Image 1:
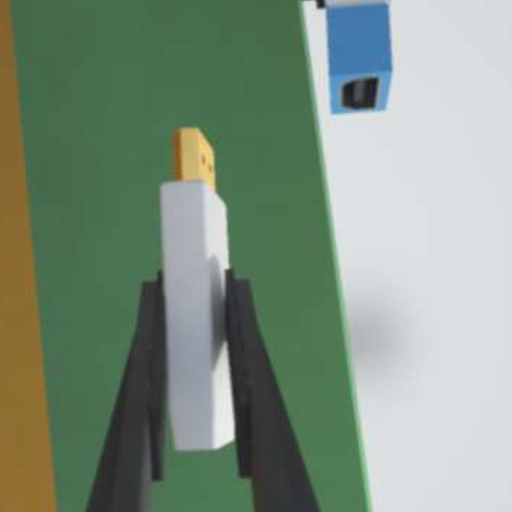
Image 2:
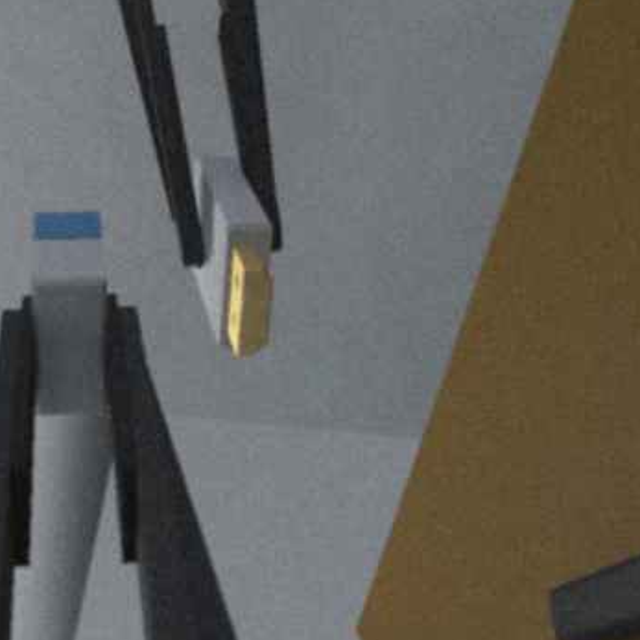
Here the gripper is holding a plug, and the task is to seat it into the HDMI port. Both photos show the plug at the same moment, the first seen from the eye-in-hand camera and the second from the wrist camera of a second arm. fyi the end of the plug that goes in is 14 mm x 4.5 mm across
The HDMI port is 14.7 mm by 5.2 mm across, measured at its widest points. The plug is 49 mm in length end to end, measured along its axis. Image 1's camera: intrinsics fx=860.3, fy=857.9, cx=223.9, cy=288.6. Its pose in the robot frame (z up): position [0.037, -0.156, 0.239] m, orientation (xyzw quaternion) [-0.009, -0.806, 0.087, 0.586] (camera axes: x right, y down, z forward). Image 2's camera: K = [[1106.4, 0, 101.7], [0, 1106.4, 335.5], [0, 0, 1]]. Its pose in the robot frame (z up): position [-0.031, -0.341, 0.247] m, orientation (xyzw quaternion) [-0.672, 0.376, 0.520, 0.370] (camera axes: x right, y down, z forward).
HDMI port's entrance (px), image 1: (359, 94)
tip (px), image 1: (192, 139)
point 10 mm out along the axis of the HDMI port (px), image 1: (362, 159)
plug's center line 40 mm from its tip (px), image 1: (203, 385)
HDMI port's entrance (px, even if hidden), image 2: (68, 274)
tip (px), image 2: (255, 313)
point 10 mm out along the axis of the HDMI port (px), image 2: (68, 248)
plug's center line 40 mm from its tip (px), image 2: (216, 221)
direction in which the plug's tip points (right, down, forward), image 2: [0.05, 0.43, -0.90]
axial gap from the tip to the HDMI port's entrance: 2.8 mm
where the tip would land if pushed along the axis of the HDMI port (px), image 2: (258, 321)
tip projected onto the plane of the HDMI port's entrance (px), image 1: (191, 122)

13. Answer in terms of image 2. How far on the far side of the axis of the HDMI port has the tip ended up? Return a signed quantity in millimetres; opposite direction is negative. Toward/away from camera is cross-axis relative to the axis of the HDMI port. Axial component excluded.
13.5

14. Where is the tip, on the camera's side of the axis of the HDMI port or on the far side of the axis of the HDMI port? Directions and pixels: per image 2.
far side

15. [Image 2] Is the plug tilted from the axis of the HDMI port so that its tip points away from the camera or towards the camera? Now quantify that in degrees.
0 deg

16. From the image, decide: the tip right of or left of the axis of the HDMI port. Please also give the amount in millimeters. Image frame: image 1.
left, 26.5 mm

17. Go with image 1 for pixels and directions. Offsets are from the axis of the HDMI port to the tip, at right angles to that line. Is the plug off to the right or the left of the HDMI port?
It's off to the left.
